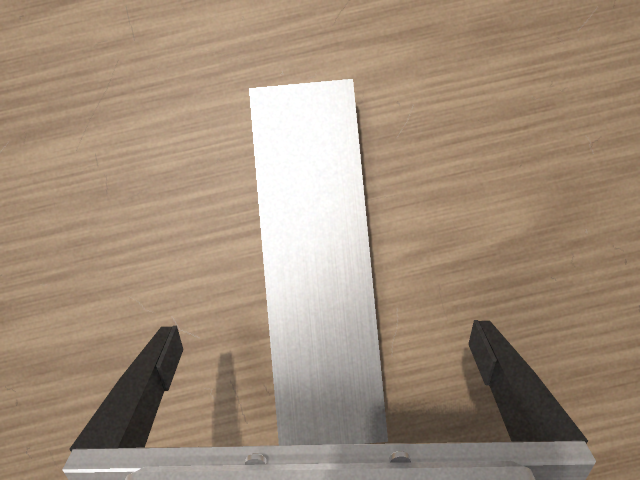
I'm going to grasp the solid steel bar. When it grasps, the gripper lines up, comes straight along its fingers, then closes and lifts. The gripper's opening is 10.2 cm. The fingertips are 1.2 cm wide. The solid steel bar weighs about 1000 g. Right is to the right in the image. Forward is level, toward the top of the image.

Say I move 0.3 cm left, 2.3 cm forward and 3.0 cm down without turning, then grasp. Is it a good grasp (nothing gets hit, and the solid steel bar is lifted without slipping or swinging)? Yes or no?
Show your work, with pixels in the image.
Open fingertips: [198, 270] and [437, 265]
Their height above the table: 1.6 cm
Way in: clear.
The fingers overlap it by 0.8 cm from their tips.
Width at the pads: 4.5 cm
Once gripped, the pads press on it about 5° from head-on.
Weight: about 1000 g
Center of mass: [317, 260]
The pads can hold that.
Answer: Yes
